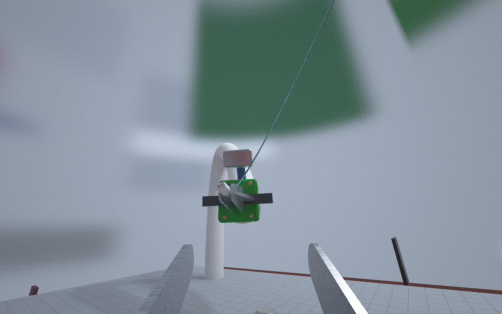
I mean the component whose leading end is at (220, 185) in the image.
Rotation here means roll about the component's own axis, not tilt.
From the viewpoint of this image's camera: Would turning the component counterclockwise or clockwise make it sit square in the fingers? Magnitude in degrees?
Clockwise, 18°
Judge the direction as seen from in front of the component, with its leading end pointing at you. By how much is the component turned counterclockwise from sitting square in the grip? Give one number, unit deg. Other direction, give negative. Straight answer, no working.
+18
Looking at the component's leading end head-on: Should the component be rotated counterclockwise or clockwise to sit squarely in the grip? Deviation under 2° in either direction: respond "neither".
Clockwise
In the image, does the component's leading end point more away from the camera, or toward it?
Toward
